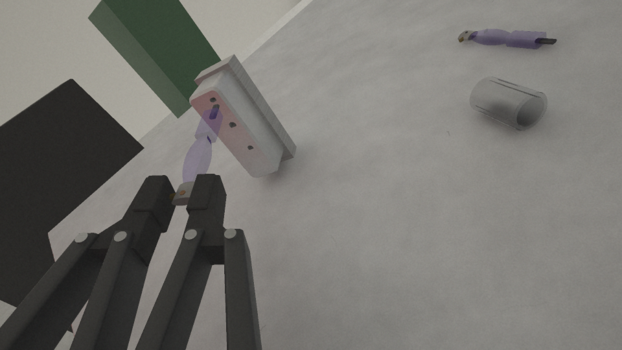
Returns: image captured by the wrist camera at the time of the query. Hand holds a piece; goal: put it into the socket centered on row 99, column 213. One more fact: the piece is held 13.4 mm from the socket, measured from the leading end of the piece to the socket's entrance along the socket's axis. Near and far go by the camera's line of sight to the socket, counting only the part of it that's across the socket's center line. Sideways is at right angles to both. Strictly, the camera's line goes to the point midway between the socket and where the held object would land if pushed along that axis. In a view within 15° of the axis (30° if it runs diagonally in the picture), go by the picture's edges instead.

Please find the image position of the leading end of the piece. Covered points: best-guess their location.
(216,106)

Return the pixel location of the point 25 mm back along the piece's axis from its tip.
(207,131)

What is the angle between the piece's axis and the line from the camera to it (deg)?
37

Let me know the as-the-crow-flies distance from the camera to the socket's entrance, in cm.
22.7 cm

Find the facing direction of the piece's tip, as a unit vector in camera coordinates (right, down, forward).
[-0.01, -0.72, 0.69]

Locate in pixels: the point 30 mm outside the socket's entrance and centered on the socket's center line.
(195,126)

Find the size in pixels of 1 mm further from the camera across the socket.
1.2

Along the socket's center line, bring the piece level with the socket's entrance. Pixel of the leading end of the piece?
(223,95)

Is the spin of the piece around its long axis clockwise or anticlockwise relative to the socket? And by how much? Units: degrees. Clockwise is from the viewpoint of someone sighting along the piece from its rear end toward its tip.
Unclear from this view: somewhere between 37° clockwise and 9° anticlockwise. I'd look again from closer, or from another side.

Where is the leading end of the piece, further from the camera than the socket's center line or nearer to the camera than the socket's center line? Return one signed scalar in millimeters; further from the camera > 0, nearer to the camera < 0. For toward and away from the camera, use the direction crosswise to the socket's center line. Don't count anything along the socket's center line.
-8.1

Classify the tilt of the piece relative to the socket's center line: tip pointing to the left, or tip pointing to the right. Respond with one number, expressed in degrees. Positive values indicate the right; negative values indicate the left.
-8

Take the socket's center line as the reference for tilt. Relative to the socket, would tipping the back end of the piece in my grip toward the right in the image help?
No

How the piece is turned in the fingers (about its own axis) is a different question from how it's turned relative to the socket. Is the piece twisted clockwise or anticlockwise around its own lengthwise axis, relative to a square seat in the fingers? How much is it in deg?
Unclear from this view: somewhere between 2° anticlockwise and 48° anticlockwise. A closer look or another angle would help.
